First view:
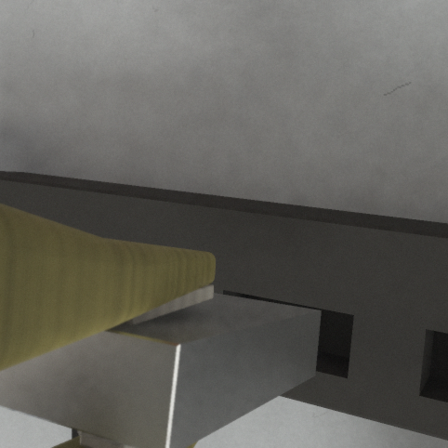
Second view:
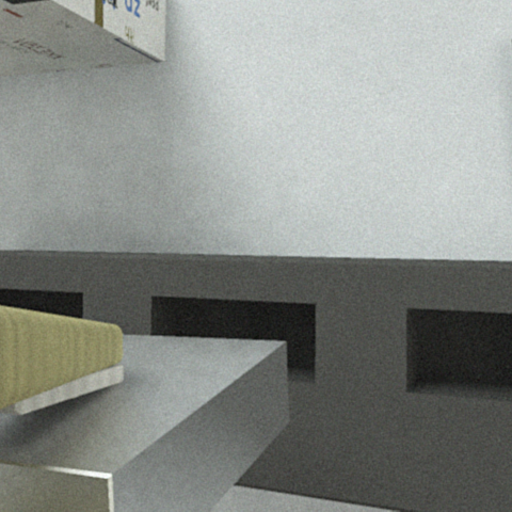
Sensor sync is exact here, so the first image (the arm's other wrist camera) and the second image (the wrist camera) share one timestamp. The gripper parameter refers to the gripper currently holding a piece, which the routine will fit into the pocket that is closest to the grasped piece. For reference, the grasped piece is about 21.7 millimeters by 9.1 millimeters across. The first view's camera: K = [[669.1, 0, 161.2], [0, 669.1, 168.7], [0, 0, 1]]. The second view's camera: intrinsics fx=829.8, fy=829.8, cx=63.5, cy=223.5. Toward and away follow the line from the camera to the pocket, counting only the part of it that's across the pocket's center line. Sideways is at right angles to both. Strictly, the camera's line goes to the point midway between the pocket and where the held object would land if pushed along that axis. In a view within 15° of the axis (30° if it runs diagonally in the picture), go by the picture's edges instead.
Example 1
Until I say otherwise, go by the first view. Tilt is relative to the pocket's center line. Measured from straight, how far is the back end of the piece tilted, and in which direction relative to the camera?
3°, toward the camera
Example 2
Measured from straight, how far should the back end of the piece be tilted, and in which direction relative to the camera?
3°, away from the camera
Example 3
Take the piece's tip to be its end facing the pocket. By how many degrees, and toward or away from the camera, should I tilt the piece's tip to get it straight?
3 degrees, toward the camera.
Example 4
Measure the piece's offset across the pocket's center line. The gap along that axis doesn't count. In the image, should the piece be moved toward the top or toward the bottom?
Bottom
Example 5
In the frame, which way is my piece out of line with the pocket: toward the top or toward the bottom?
top
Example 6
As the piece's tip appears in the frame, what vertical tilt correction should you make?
Tip tilted up
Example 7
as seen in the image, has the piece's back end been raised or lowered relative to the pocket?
it's been raised.
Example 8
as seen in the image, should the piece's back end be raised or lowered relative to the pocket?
it should be lowered.
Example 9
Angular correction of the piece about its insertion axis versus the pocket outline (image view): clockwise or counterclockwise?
clockwise
